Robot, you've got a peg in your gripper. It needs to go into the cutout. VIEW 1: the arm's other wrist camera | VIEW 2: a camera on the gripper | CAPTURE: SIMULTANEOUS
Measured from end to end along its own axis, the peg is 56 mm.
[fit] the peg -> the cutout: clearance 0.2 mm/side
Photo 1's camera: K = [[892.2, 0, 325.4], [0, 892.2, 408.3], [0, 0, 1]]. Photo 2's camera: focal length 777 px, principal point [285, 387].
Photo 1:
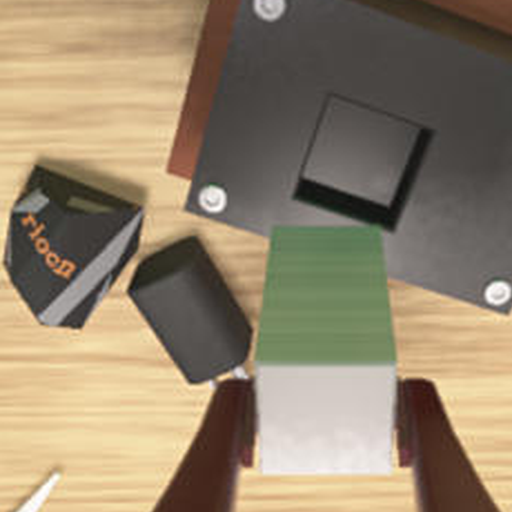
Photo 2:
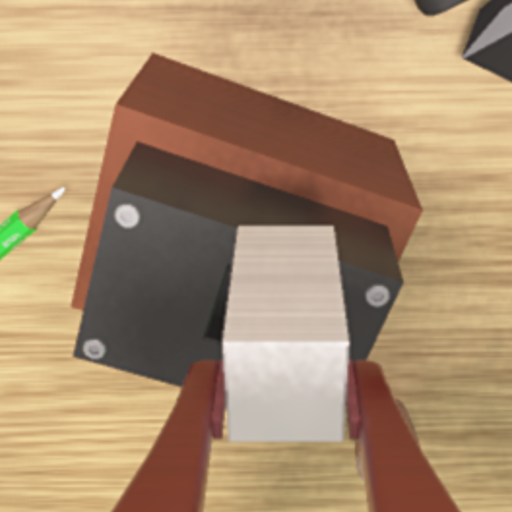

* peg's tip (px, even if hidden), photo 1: [325, 274]
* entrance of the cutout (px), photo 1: [362, 165]
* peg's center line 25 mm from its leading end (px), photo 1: [325, 330]
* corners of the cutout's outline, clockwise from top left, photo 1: [330, 95], [432, 132], [392, 229], [295, 197]
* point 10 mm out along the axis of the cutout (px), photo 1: [364, 181]
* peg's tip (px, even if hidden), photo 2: [285, 268]
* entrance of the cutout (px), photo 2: [257, 316]
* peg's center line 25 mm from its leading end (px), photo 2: [285, 316]
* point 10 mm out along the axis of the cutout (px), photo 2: [255, 334]
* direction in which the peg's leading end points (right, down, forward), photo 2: [0.00, -0.56, 0.83]
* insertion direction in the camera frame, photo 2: [0.00, -0.56, 0.83]
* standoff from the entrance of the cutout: 12 mm
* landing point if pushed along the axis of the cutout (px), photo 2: [285, 248]
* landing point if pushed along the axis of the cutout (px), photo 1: [325, 251]
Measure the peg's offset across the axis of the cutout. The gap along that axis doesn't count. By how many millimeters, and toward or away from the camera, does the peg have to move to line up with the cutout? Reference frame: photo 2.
20 mm away from the camera.
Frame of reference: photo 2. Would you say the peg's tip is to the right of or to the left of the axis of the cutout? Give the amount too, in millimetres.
7 mm right
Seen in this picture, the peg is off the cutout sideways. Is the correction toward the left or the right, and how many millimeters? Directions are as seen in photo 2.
Toward the left, 7 mm
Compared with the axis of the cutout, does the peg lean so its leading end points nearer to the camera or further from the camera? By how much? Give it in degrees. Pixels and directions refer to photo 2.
0°
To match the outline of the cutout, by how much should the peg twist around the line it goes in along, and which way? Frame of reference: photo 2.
Clockwise, 19°.
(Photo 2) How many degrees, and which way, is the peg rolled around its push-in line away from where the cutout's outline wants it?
19° counterclockwise.
